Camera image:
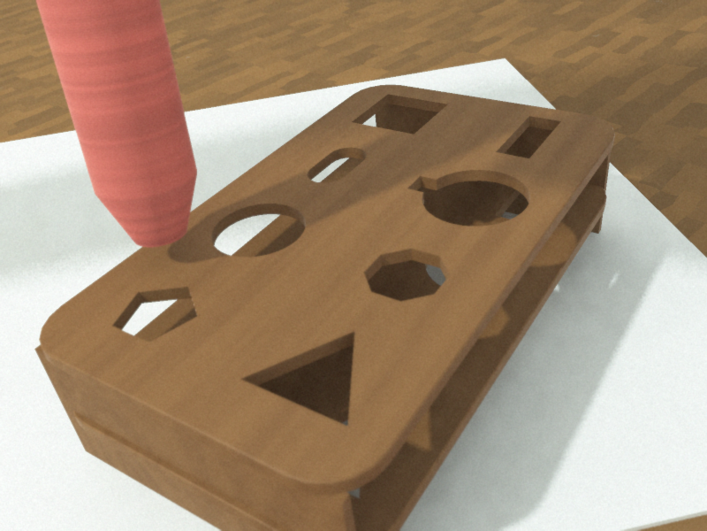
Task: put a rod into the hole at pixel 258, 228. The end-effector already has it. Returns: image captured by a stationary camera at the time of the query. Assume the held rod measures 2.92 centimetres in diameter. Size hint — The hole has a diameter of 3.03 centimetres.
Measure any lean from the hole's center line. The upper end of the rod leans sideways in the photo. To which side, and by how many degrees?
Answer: Right, 2°
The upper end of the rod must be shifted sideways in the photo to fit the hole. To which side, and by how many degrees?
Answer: Left, 2°
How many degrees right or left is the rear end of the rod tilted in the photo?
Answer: 2° right.
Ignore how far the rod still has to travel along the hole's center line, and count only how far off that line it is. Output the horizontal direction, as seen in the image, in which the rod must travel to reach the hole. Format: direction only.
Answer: right
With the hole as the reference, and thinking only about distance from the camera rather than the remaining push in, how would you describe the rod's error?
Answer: Closer to the camera than the target
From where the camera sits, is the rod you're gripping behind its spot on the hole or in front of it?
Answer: In front
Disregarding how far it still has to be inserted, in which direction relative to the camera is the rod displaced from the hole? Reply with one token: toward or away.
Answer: toward
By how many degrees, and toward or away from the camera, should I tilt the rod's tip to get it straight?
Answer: 6 degrees, away from the camera.
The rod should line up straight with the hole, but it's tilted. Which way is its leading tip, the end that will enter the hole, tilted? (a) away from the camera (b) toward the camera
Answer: b
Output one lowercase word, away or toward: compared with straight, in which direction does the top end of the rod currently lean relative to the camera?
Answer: away
